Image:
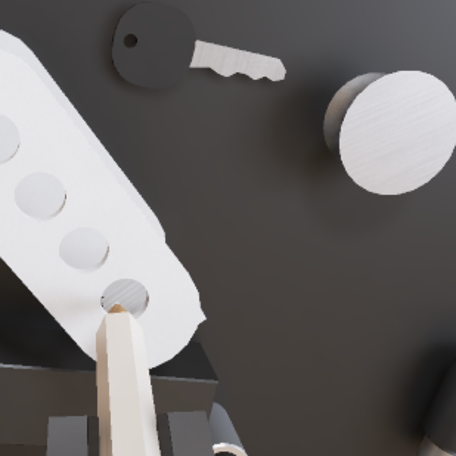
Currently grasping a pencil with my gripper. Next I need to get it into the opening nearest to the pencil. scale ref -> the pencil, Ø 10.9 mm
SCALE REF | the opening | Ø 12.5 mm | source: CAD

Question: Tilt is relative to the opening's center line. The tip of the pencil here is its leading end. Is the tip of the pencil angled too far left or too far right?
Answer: Too far right

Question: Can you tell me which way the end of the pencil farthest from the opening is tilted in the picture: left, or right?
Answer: Left

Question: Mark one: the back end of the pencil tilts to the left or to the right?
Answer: left

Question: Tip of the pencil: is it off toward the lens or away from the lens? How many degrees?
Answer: Away from the lens, 2.0°

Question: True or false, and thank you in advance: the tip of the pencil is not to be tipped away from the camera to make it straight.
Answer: True

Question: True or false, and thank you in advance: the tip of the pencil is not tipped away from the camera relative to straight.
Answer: False

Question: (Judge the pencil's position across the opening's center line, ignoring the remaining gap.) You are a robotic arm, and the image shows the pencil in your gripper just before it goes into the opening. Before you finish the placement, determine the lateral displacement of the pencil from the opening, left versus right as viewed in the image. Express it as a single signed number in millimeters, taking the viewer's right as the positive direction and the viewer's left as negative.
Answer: -2.2 mm
